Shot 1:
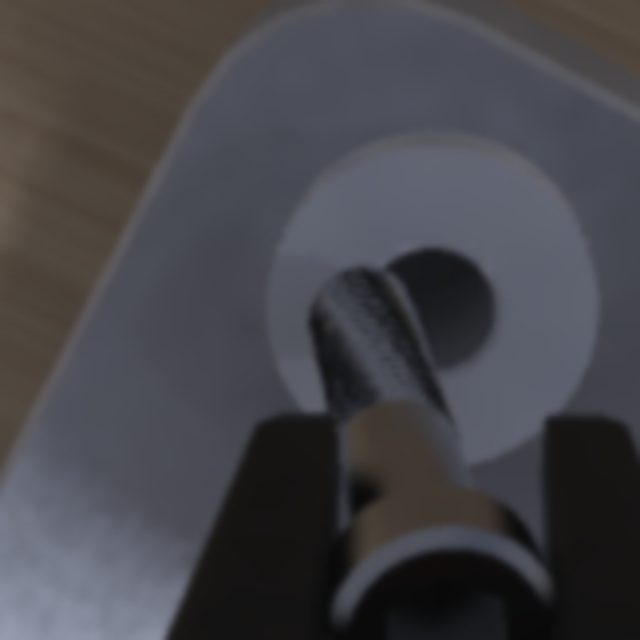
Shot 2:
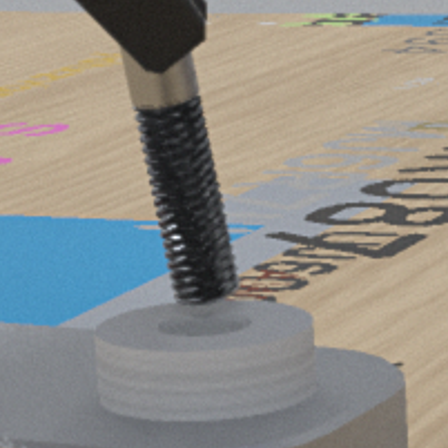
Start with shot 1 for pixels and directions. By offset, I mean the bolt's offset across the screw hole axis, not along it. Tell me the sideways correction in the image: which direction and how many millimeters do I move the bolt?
Right, 3.8 mm
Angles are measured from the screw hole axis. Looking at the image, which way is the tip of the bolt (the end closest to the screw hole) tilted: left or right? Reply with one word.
left
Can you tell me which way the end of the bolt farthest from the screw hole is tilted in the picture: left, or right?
Right
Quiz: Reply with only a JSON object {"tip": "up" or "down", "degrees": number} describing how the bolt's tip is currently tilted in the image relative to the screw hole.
{"tip": "up", "degrees": 8}
